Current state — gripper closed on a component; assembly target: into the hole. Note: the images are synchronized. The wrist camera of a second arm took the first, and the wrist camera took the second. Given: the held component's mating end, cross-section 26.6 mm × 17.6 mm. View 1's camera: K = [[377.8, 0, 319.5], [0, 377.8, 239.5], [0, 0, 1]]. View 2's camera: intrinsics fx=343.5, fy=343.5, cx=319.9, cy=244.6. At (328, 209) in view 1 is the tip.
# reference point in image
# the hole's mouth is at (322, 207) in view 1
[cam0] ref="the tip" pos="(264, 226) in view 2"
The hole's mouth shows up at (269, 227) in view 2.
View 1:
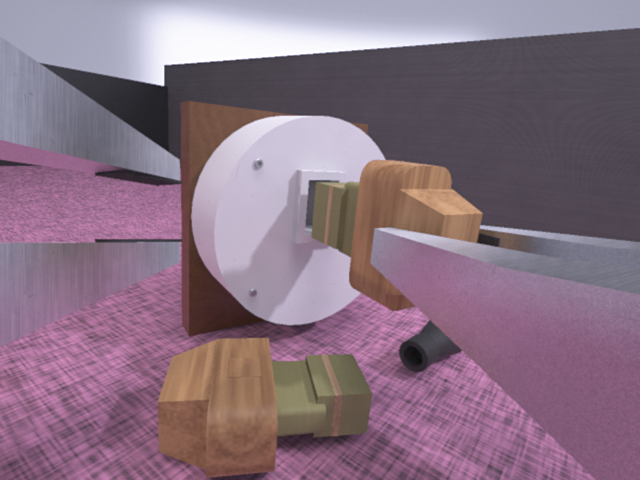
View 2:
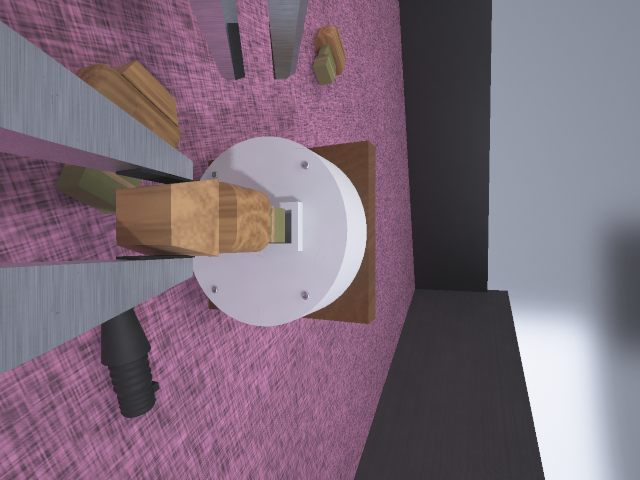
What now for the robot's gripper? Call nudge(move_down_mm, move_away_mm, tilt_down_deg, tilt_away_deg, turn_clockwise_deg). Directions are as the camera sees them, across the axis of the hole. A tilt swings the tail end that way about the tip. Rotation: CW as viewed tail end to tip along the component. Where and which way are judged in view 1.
nudge(0.0, 0.1, 0, 0, 0)

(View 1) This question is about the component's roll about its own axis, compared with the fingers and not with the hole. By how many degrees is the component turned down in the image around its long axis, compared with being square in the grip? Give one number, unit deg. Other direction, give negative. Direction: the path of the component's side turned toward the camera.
0.0

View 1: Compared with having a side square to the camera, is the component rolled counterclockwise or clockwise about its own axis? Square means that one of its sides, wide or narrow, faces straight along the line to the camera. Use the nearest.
counterclockwise
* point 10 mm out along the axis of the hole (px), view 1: (333, 211)
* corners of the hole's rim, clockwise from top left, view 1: (308, 179), (339, 180), (334, 232), (304, 235)
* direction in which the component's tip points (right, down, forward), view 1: [-0.55, -0.26, 0.79]
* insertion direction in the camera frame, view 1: [-0.55, -0.26, 0.79]
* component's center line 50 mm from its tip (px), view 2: (195, 220)
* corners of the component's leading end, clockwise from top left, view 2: (245, 211), (284, 209), (284, 241), (245, 241)
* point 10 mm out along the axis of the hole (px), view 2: (259, 226)
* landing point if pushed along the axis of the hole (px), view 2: (269, 226)
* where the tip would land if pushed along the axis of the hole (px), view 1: (321, 207)
